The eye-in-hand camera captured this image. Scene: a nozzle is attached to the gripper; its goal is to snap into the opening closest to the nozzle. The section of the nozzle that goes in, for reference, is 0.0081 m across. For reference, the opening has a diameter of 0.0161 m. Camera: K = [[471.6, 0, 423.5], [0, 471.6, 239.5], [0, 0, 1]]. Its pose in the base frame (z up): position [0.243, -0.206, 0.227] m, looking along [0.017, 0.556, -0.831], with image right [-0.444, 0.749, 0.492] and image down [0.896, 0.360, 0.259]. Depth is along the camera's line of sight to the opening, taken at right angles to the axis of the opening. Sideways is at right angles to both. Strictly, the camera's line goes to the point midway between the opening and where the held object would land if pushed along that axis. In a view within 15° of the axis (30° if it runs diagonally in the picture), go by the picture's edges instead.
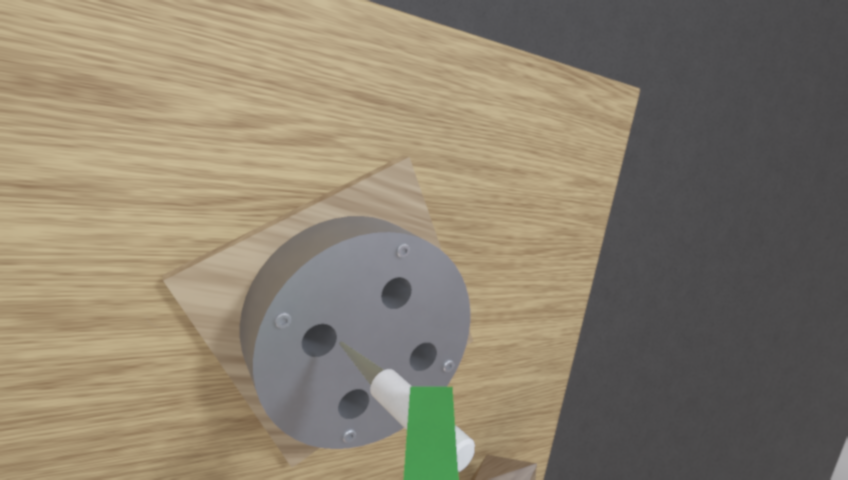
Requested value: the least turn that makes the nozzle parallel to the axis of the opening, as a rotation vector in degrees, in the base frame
[11, 0, 0]

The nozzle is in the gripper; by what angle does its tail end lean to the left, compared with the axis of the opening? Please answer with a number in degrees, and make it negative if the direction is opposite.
-6

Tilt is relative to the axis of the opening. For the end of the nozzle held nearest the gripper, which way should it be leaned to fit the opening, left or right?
left

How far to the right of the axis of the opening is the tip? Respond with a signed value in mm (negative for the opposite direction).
+7

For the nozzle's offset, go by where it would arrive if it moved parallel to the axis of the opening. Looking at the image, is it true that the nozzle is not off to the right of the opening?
No

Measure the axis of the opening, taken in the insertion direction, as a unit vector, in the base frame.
[0.00, 0.00, -1.00]

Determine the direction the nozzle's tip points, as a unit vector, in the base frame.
[0.00, -0.19, -0.98]

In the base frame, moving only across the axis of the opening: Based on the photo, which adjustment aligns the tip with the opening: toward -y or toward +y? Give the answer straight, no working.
-y

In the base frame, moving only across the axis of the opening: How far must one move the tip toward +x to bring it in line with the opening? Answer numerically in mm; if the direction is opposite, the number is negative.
+6

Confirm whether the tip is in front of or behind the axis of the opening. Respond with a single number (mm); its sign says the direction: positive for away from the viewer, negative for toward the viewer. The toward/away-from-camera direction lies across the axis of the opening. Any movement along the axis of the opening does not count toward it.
-1

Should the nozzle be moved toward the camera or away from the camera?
away from the camera

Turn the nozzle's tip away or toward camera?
away
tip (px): [340, 343]
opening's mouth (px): [319, 340]
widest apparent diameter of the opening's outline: 38 px
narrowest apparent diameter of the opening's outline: 31 px
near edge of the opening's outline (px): [310, 328]
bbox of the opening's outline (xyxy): [301, 323, 336, 357]
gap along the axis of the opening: 13 mm
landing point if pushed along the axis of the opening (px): [330, 329]
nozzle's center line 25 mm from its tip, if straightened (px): [363, 372]
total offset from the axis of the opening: 7 mm
